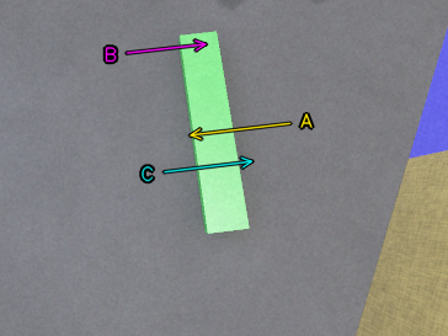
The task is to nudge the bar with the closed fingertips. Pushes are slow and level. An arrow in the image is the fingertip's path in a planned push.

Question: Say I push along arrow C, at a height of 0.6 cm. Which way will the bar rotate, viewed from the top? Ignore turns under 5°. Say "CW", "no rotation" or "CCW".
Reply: CCW
